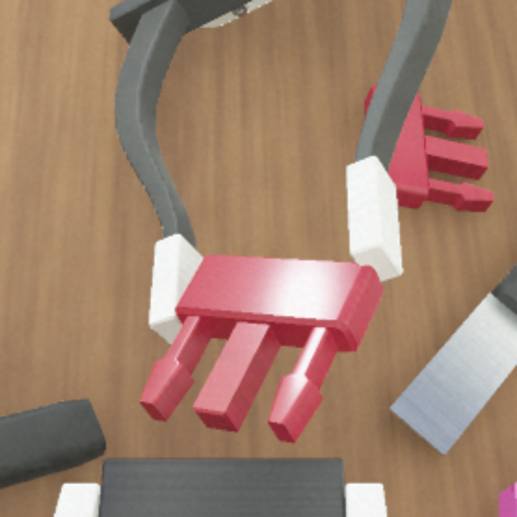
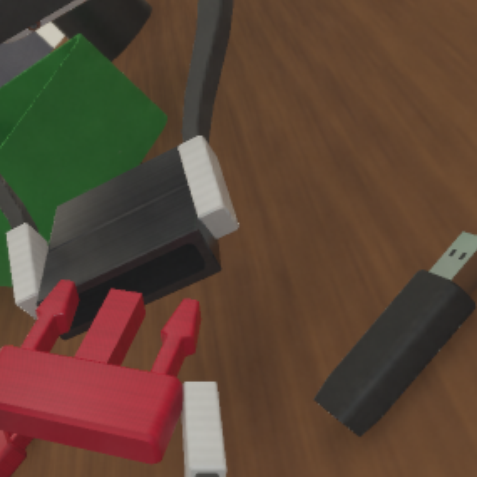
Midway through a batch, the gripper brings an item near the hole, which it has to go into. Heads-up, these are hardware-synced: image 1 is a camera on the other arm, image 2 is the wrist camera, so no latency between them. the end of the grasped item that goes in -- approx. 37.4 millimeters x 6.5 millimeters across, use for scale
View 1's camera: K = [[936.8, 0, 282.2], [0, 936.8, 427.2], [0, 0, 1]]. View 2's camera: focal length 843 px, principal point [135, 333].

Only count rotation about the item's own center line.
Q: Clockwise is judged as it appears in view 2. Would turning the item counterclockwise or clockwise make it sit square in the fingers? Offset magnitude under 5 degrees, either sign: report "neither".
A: Clockwise
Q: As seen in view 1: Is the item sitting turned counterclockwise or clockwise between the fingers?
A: Clockwise
